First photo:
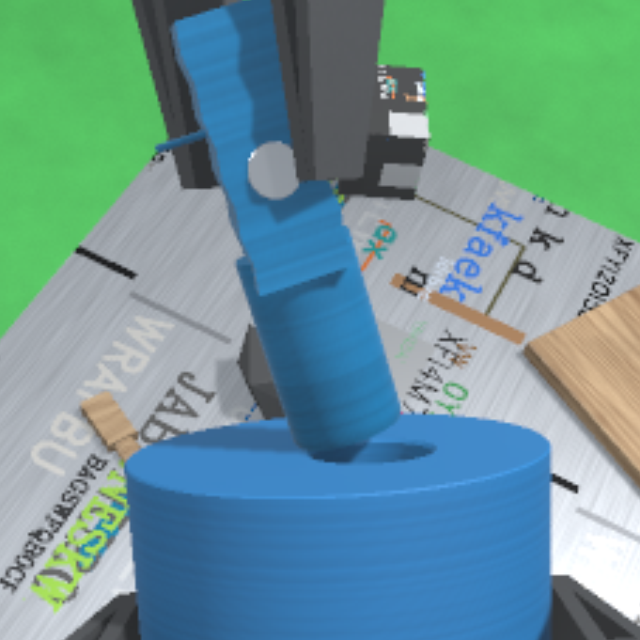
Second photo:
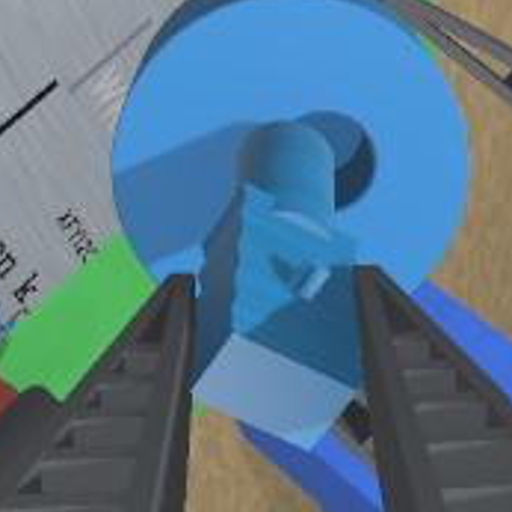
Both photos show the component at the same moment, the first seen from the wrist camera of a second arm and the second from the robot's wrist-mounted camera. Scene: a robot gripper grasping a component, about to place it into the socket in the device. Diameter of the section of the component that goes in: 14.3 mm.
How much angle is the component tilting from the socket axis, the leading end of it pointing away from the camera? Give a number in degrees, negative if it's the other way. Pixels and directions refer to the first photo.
+8
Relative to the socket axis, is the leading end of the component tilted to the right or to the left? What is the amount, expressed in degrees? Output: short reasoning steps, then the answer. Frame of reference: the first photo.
Leading end at (348, 428)
50 mm back along its center line: (220, 16)
If it were straight, that would be at (328, 2)
The difference has a component of 105.6 px to the left
At about 8.8 px/mm, that's 105.6 / 8.8 = 12.0 mm
Its back end leans asin(12.0 / 50) = 14° that way, so its leading end points to the right
So: Right, 14°
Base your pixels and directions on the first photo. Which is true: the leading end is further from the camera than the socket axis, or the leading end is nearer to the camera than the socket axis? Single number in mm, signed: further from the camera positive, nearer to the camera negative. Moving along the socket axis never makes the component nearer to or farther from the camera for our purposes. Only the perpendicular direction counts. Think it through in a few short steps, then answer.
The first photo: leading end at (348, 428), socket at (371, 450)
The second photo: leading end at (285, 161), socket at (322, 163)
Let g be the gap along the axis, d the offset away from the first photo's camera, and s the offset to the right in the first photo
s ≈ -2.8 mm
In the first photo it looks 2.9 mm out along the axis: 0.98 g + 0.19 d = 2.9
In the second photo it looks -1.3 mm out along the axis: 0.28 g - 0.73 d - 0.63 s = -1.3
Solving: g = 2.0 mm, d = 5.0 mm
So: +5.0
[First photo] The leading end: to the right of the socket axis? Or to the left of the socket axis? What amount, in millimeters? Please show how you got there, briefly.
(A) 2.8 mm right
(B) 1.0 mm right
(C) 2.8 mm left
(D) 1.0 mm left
Leading end at (348, 428), socket at (371, 450)
Gap along the axis ≈ 2.0 mm
Pushed straight in, it lands at (349, 444)
Its miss has a component of 22.0 px to the left
Scale that way ≈ 7.98 px/mm
Offset = 22.0 / 7.98 = 2.8 mm
So: C
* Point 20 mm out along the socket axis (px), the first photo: (364, 285)
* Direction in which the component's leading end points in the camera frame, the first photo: [0.28, 0.88, 0.38]
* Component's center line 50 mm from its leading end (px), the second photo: (272, 390)
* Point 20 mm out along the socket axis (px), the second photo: (330, 205)
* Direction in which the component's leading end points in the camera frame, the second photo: [0.02, -0.57, 0.82]
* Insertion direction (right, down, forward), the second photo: [-0.03, -0.33, 0.94]
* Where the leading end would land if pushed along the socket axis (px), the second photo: (284, 157)
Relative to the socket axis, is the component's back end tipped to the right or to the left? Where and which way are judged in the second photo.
Left
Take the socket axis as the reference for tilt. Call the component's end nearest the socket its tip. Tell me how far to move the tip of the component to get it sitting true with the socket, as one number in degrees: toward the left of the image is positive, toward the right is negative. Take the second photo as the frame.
5°
